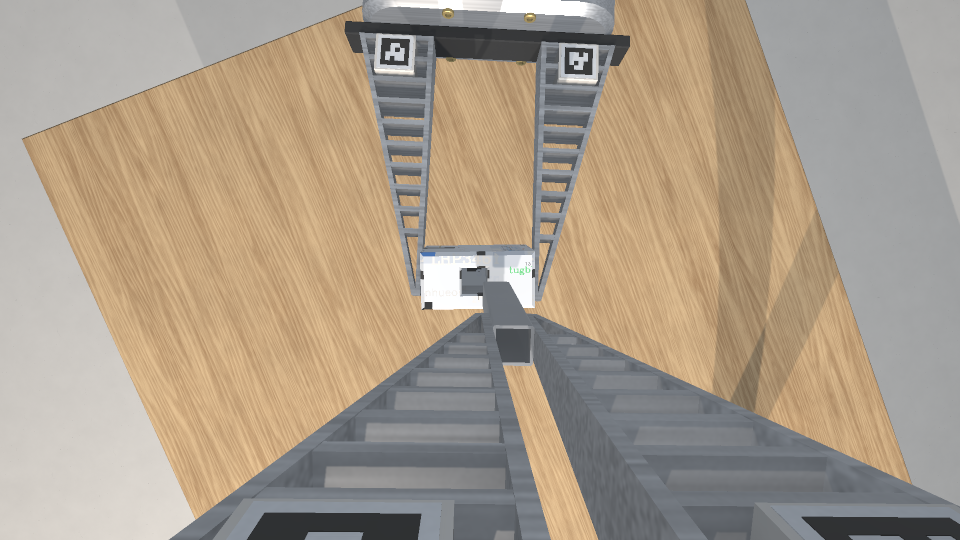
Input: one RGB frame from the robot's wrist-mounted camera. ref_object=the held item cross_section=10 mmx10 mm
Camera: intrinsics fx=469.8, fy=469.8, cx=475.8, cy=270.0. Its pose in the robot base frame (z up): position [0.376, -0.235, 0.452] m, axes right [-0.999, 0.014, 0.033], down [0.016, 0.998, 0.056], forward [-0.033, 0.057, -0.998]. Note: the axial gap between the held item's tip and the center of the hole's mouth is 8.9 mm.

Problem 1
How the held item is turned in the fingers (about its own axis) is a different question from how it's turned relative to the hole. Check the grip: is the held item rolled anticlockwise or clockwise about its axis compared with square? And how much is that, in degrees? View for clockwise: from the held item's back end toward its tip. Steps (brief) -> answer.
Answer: Across its tip, its midline runs from (482, 294) to (509, 294)
Square in the fingers, that would run from (482, 294) to (509, 294)
So it's rolled about 0°
So: 0 deg

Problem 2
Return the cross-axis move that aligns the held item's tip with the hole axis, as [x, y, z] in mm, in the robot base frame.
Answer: [7.9, -3.8, 0.2]

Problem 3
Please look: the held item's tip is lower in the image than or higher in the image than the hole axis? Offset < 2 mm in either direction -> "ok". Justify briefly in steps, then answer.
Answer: Tip at (496, 294), hole at (474, 281)
Gap along the axis ≈ 8.9 mm
Pushed straight in, it lands at (494, 290)
Its miss has a component of 9.2 px toward the bottom of the picture
Scale that way ≈ 2.5 px/mm
Offset = 9.2 / 2.5 = 3.7 mm
So: lower

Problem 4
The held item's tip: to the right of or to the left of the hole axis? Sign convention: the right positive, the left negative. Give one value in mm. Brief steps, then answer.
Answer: Tip at (496, 294), hole at (474, 281)
Gap along the axis ≈ 8.9 mm
Pushed straight in, it lands at (494, 290)
Its miss has a component of 20.0 px to the right
Scale that way ≈ 2.53 px/mm
Offset = 20.0 / 2.53 = 7.9 mm
So: 7.9

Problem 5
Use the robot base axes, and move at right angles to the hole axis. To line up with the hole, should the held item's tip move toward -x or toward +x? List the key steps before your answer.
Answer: Move to the right ≈ -7.9 mm, along [-1.00, 0.01, 0.01]
Move toward the bottom of the picture ≈ -3.7 mm, along [0.01, 1.00, -0.08]
x: -7.9 × -1.0 + -3.7 × 0.01 = 7.9 mm
So: +x

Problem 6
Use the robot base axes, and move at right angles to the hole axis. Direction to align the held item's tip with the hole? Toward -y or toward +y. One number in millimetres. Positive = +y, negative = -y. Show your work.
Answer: Move to the right ≈ -7.9 mm, along [-1.00, 0.01, 0.01]
Move toward the bottom of the picture ≈ -3.7 mm, along [0.01, 1.00, -0.08]
y: -7.9 × 0.01 + -3.7 × 1.0 = -3.8 mm
So: -3.8

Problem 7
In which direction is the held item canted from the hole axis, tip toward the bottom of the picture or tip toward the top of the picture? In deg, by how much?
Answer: 0 deg
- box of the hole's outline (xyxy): [461, 268, 487, 294]
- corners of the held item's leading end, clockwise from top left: (483, 281), (509, 281), (508, 307), (482, 307)
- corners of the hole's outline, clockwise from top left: (461, 268), (487, 268), (487, 293), (461, 294)
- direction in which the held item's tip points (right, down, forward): [-0.02, -0.14, 0.99]
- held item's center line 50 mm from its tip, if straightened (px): (507, 329)
